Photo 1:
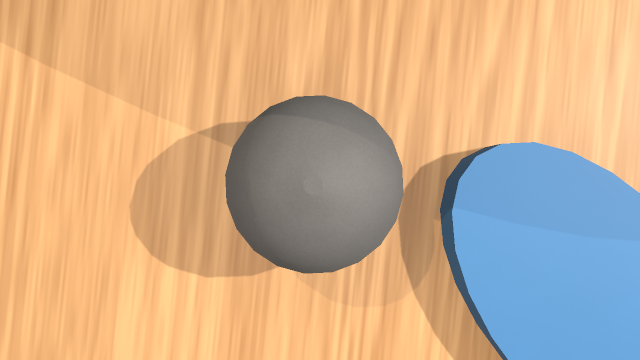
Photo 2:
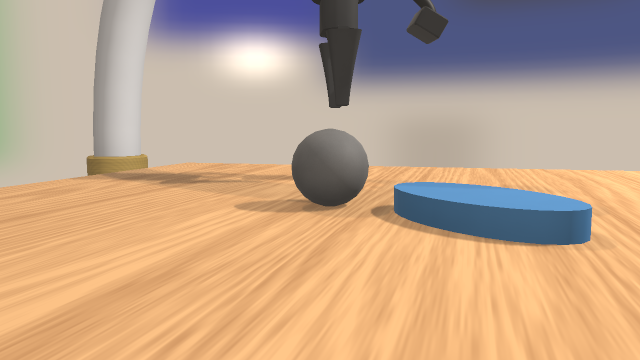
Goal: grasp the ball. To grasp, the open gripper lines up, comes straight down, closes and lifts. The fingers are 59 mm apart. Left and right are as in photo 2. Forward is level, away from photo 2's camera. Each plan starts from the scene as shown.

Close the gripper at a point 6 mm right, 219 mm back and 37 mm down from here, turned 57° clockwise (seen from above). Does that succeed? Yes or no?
No

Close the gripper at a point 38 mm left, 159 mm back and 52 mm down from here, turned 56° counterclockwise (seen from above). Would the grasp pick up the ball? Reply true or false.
false
